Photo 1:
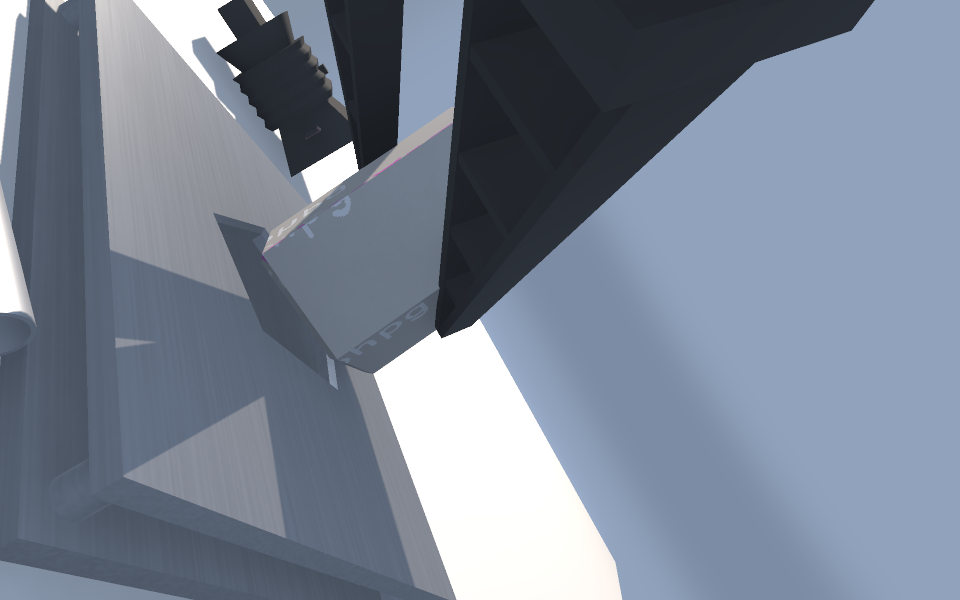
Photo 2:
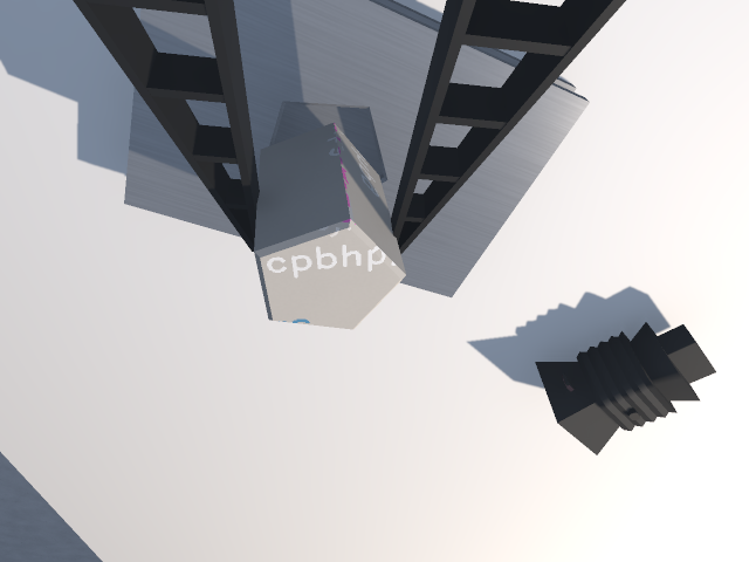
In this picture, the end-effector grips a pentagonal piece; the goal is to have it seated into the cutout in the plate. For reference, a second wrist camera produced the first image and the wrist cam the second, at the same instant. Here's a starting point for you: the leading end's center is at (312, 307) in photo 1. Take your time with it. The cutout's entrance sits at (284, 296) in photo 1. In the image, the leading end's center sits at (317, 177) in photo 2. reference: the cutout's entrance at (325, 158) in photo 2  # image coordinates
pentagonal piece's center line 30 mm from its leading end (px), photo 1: (437, 220)
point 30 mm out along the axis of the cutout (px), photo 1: (420, 216)
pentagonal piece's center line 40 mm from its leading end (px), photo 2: (325, 264)
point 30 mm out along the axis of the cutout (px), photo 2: (321, 214)
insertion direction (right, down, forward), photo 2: [-0.04, -0.67, 0.75]
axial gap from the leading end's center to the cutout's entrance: 2 mm
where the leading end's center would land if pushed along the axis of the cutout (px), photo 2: (317, 173)
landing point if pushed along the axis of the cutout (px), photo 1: (301, 313)

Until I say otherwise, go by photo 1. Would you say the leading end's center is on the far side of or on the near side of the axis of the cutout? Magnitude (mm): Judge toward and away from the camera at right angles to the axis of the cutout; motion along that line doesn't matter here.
far side, 4 mm

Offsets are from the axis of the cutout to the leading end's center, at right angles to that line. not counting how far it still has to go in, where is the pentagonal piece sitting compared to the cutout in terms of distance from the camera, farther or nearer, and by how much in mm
farther, 4 mm

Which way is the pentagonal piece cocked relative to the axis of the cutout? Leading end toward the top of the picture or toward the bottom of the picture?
down

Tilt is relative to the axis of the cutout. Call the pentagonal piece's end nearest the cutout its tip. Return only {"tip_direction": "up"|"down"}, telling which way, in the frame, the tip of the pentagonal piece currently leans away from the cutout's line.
{"tip_direction": "down"}

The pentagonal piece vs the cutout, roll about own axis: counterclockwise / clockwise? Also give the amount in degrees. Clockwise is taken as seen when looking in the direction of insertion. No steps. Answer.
counterclockwise, 22 degrees

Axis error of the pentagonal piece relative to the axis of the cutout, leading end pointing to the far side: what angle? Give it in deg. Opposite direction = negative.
-4
